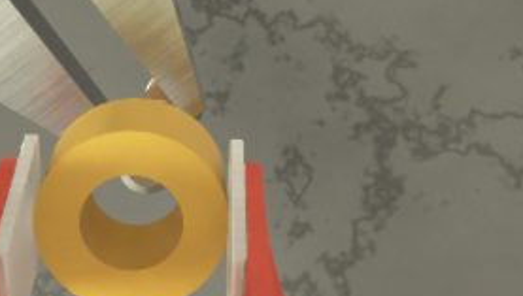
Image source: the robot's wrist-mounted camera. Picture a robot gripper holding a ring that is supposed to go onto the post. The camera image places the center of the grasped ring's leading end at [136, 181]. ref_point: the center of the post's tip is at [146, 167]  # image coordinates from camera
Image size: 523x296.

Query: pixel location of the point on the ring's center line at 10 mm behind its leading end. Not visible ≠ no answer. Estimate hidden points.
[133, 210]
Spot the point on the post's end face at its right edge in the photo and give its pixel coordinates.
[166, 167]
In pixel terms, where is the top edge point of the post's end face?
[146, 147]
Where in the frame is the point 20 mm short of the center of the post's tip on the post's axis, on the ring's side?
[133, 202]
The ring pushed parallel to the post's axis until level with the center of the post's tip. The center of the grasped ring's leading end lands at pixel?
[138, 176]
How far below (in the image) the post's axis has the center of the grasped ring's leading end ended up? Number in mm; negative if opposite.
1.5
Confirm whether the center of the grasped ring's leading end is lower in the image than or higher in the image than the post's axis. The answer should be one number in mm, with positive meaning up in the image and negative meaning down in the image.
-1.5
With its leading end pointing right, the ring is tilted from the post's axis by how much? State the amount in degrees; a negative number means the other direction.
-2.3
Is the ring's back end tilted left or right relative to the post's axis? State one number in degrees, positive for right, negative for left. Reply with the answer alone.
2.3
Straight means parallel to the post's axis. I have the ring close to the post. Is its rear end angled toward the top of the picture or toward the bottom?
Bottom
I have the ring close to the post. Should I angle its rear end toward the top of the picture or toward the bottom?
Top
